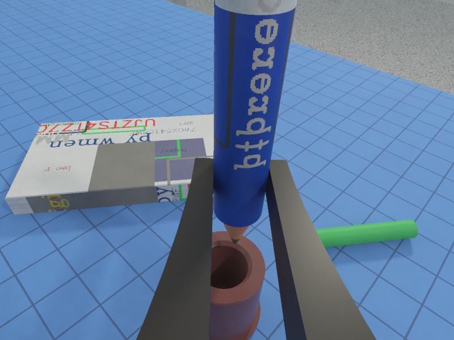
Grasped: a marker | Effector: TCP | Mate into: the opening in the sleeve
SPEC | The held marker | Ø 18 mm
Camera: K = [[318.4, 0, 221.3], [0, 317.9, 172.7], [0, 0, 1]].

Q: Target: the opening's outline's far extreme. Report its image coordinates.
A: (225, 243)
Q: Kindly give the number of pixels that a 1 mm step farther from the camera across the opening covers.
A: 2.1
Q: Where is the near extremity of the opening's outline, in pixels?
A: (221, 286)
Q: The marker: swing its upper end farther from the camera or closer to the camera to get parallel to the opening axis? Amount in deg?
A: Farther, 1°
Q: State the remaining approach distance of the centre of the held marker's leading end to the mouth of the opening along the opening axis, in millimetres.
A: 7.2 mm
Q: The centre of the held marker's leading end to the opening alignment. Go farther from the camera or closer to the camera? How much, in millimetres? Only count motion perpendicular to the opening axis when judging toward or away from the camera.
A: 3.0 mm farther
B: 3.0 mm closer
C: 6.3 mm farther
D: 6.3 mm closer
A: D
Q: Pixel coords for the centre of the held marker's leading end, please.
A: (234, 241)
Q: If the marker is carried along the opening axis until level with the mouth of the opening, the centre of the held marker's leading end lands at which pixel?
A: (233, 251)
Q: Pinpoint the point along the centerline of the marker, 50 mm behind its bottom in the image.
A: (242, 147)
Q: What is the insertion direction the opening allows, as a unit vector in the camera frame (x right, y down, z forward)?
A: [-0.03, 0.75, 0.67]
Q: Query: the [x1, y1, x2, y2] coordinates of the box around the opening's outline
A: [198, 243, 248, 286]
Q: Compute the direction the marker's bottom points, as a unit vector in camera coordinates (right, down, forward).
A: [-0.02, 0.73, 0.68]
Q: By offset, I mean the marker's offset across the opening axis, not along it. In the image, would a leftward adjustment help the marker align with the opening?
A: Yes
